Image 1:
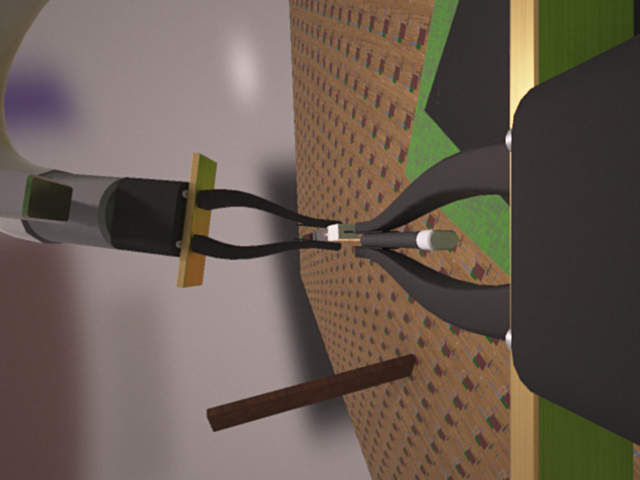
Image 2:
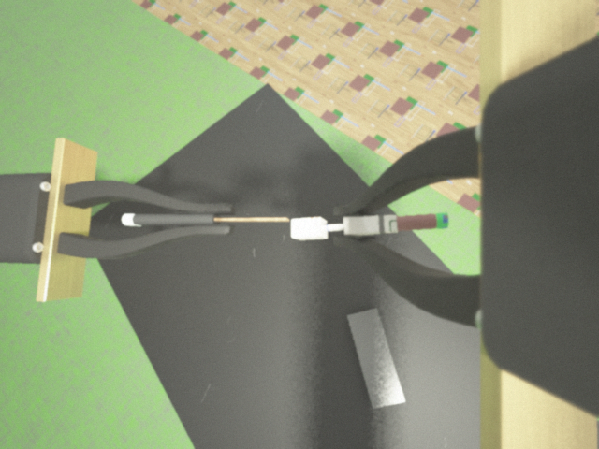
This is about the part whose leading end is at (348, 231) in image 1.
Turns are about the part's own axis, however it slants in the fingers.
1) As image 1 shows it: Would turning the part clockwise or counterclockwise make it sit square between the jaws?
Clockwise
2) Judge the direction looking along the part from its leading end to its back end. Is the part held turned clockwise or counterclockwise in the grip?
Counterclockwise
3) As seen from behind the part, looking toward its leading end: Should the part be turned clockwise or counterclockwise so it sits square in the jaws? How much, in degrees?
8° counterclockwise
